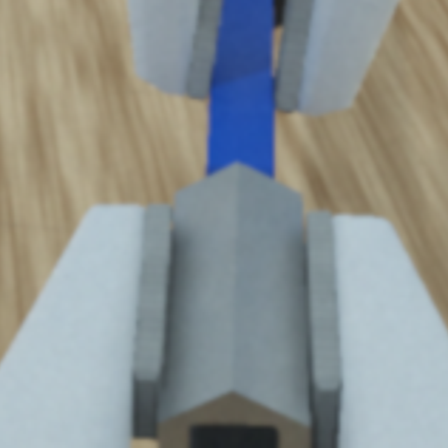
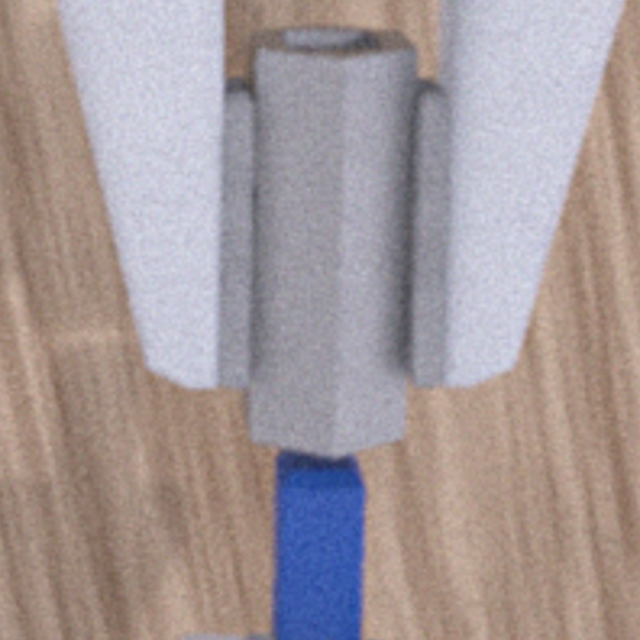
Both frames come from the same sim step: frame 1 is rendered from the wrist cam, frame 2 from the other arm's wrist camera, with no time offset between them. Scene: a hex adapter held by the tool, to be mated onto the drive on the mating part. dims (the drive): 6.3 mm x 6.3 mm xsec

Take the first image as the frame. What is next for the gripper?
Roll the hex adapter 2.7 degrees clockwise, as seen from its rear end. Then slide it straight on.
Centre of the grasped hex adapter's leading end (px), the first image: [239, 221]
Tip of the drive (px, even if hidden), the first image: [239, 202]
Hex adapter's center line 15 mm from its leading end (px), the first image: [236, 332]
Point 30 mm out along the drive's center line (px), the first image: [235, 442]
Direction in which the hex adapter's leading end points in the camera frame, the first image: [0.08, -0.37, 0.93]
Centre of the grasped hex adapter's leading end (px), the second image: [320, 425]
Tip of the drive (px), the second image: [320, 459]
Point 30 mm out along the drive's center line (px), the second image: [329, 66]
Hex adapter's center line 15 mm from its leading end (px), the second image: [326, 232]
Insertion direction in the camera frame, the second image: [0.00, 0.98, 0.21]
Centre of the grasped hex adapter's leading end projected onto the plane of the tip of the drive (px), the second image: [320, 458]
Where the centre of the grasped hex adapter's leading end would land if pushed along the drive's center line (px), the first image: [239, 203]
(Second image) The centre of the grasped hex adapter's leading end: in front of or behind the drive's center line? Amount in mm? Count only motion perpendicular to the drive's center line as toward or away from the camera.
0 mm
